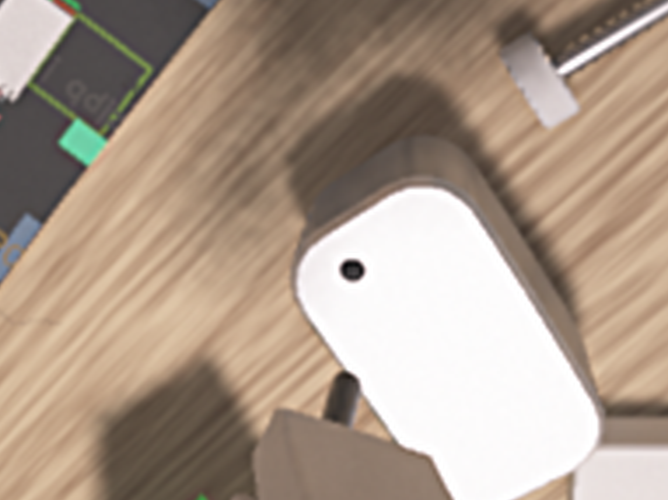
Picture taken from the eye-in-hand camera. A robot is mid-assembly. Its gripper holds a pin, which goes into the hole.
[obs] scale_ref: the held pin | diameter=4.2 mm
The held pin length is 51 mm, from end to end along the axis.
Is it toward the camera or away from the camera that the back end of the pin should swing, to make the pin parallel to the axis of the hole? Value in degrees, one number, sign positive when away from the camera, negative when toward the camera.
1
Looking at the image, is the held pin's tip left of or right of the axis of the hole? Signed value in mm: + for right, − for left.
2
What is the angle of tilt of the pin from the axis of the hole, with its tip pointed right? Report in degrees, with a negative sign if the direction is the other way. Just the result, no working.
3
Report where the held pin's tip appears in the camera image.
[347, 384]
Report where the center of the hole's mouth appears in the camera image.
[352, 270]
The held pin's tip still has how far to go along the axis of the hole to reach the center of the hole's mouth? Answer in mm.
42 mm
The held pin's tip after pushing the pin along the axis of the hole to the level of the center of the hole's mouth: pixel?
[365, 275]
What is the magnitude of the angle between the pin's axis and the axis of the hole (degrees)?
3
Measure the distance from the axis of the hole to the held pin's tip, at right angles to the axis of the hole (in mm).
2
